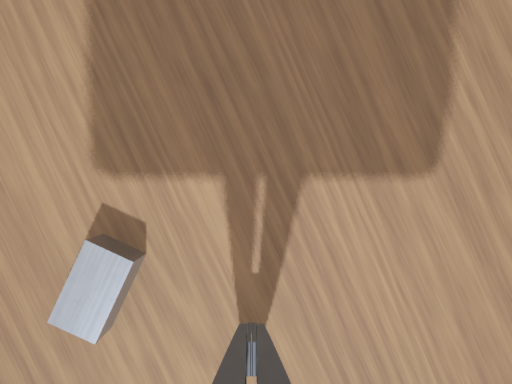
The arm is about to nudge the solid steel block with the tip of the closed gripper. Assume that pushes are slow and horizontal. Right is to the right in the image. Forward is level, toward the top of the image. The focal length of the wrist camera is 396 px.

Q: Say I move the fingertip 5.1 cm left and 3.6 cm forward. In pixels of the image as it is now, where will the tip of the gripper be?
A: (125, 251)

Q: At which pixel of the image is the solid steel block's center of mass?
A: (99, 286)

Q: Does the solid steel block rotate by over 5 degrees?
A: Yes.
